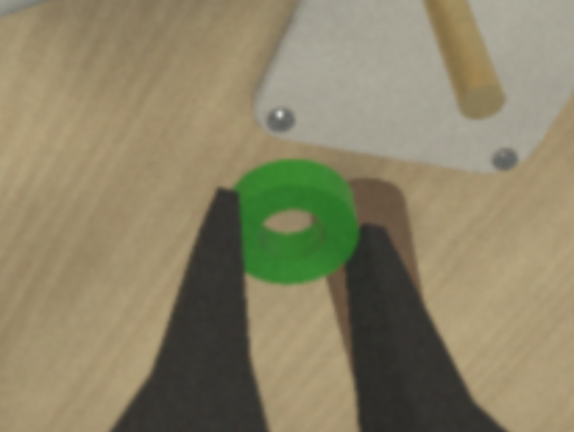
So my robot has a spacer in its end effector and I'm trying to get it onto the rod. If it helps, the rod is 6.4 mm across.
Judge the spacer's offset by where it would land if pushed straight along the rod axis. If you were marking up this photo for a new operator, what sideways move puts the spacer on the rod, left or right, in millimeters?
Right, 28.5 mm
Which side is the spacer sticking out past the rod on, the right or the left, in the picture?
left
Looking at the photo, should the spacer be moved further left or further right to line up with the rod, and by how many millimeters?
Further right, 28.5 mm
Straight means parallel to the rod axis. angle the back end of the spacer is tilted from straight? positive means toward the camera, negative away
+8.0°
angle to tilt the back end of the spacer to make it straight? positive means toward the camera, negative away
-8.0°
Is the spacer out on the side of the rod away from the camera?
Yes
